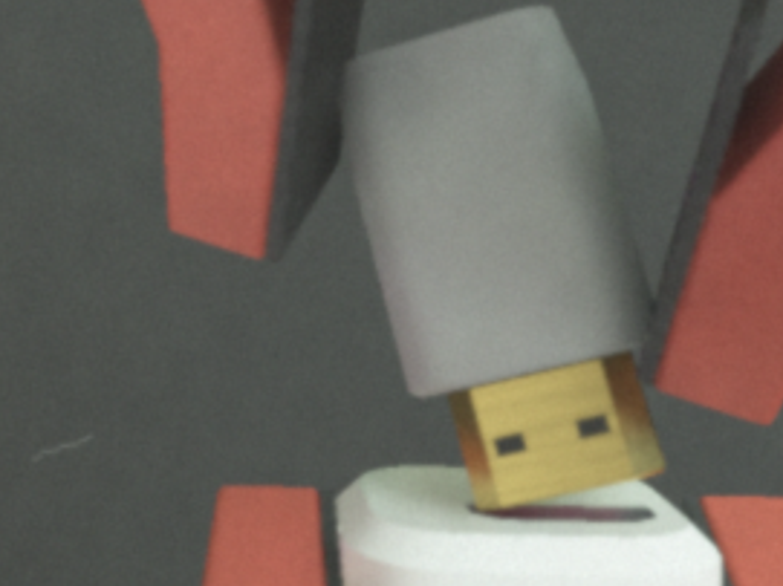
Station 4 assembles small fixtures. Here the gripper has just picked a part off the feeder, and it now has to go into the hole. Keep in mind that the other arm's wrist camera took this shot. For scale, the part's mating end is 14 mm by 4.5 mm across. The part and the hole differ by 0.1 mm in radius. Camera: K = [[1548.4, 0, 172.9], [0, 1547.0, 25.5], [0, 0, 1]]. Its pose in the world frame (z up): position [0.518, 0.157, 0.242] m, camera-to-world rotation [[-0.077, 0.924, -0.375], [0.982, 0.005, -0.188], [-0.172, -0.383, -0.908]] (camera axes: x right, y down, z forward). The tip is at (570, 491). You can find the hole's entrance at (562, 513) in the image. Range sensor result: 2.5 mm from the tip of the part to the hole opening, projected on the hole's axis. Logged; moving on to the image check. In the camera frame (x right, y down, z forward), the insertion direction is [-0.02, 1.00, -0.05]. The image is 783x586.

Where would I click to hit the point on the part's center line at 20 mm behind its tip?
(495, 227)
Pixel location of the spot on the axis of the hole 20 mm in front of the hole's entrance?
(563, 249)
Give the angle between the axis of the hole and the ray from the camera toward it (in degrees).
76
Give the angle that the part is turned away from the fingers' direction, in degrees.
48
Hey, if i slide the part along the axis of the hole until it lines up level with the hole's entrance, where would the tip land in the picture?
(570, 525)
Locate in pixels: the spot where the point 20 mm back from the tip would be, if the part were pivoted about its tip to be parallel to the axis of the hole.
(571, 219)
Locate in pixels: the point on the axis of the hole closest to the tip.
(562, 479)
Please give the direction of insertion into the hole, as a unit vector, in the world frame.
[0.94, 0.00, -0.33]
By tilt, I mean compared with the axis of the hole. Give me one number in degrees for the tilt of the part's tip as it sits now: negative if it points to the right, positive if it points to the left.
-16°
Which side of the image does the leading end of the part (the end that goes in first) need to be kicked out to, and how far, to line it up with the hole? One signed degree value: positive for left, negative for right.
16°
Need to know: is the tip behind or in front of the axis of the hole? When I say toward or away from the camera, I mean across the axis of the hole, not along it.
in front
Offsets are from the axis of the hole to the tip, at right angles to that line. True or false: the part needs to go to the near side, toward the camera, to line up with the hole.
False
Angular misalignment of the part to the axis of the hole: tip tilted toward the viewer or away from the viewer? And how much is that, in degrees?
8° toward
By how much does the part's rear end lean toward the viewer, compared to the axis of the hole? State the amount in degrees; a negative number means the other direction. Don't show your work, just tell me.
-8
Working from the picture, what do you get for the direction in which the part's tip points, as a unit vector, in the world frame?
[0.95, 0.27, -0.18]
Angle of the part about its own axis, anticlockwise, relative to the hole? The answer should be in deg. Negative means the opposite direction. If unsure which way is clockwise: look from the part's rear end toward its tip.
-17
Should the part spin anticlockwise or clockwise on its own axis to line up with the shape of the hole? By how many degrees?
17° anticlockwise
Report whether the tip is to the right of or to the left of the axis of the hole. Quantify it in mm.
0.6 mm right
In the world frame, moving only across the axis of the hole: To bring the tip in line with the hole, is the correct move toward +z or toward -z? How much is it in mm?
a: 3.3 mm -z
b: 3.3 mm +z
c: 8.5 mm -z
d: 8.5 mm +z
a
